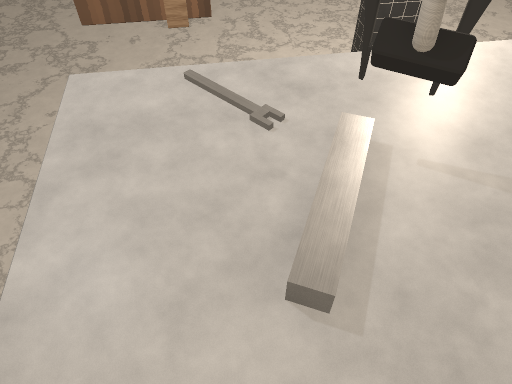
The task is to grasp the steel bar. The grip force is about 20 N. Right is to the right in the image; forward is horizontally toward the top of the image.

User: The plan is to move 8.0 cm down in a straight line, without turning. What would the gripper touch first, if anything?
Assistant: The steel bar
